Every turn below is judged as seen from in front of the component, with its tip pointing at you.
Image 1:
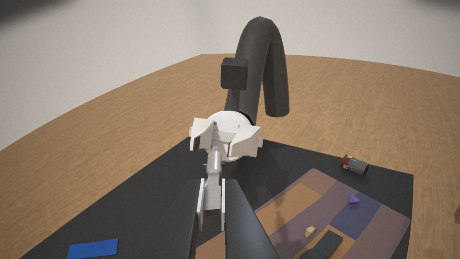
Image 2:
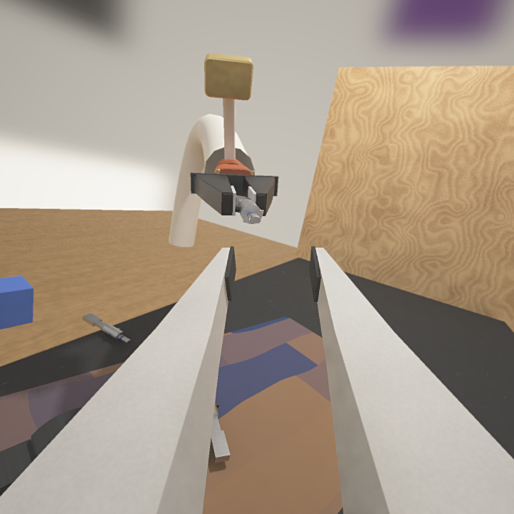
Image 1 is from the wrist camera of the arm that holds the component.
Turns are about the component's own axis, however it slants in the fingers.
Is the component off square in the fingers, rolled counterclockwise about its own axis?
No
